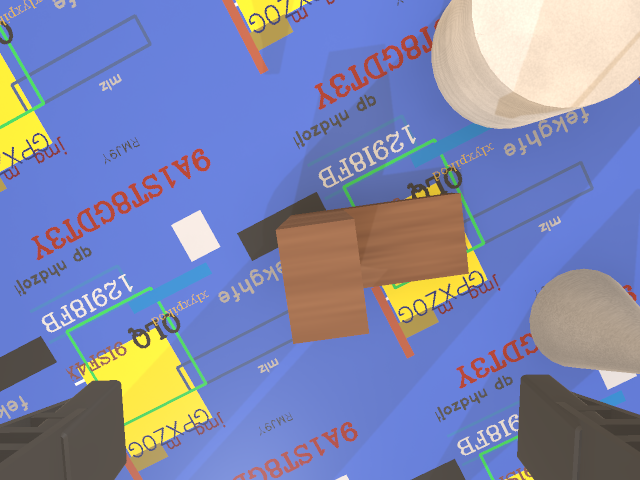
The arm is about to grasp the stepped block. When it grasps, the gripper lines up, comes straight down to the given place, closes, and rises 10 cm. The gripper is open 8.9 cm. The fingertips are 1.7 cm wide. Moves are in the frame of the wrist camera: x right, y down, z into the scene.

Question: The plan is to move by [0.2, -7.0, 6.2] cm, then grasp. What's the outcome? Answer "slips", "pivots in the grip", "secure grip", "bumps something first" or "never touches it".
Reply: never touches it

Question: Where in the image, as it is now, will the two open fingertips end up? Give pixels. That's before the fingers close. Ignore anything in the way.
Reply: [205, 162] and [444, 159]

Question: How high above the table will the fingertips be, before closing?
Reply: 4.3 cm
